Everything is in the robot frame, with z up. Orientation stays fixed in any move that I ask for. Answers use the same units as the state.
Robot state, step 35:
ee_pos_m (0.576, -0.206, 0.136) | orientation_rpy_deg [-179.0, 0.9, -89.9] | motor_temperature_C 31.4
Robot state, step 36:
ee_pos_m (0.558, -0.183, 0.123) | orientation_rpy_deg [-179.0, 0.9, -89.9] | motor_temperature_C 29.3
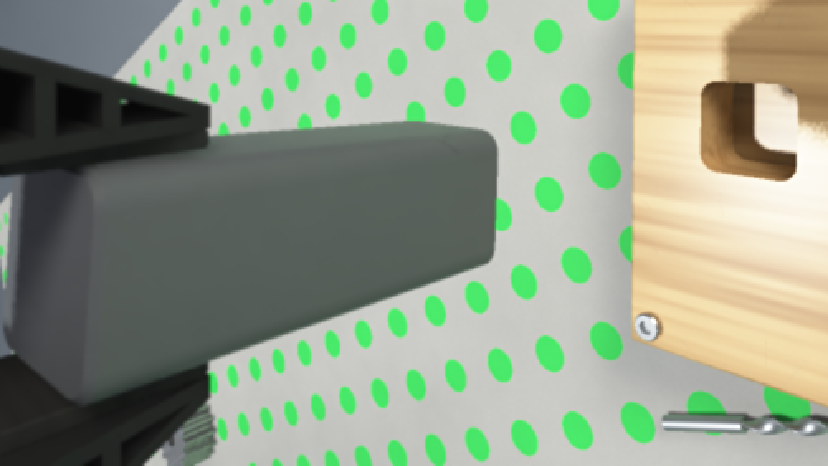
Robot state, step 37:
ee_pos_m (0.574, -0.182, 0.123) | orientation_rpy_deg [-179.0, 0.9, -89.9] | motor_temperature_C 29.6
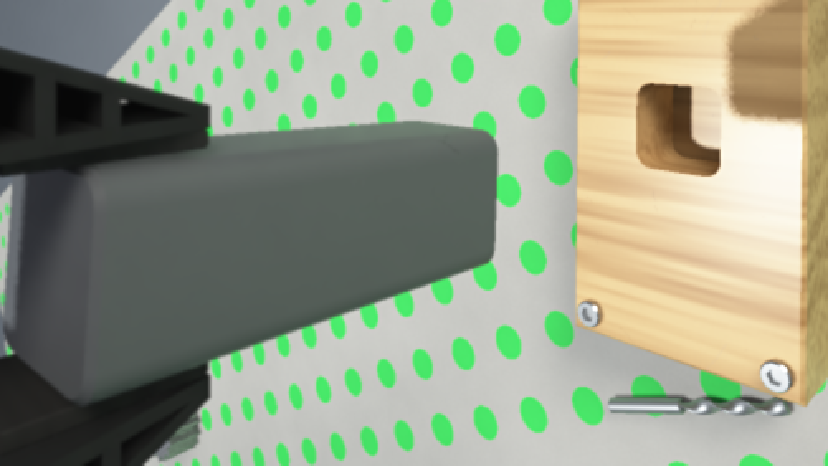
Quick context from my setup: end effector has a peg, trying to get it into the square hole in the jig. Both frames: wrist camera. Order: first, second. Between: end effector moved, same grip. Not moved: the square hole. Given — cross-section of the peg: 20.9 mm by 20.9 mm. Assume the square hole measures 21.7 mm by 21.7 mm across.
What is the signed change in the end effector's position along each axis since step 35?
(-0.002, 0.024, -0.013)
